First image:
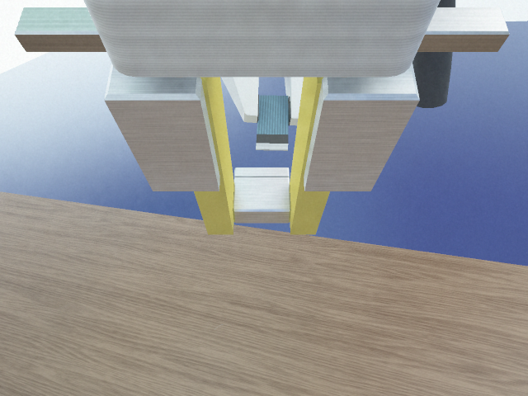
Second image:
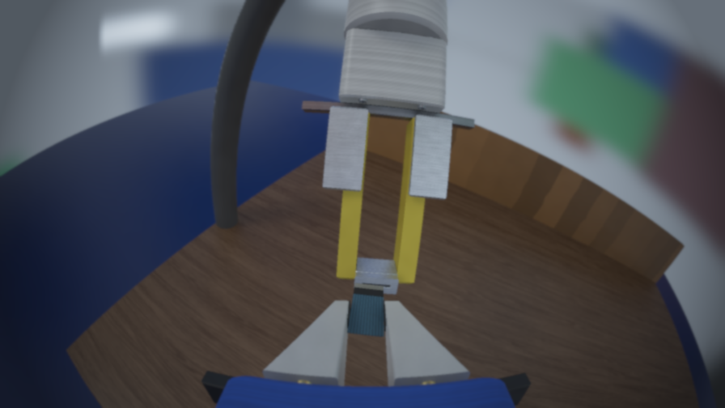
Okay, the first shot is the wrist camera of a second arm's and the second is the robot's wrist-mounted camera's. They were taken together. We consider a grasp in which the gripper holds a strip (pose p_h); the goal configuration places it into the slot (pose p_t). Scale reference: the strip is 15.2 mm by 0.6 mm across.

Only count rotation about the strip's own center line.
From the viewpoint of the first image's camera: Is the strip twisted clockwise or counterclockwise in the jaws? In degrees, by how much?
6° counterclockwise
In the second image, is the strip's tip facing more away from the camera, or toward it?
Away
